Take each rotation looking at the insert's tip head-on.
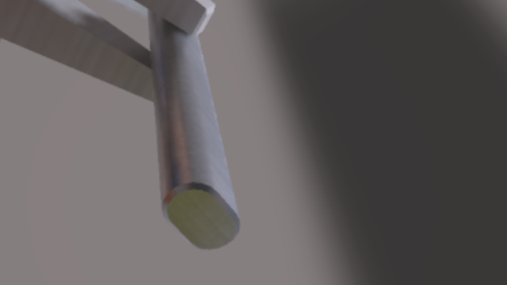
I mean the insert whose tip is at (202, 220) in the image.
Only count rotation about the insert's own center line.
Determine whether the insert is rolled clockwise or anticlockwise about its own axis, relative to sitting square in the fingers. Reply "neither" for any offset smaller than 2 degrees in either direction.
clockwise
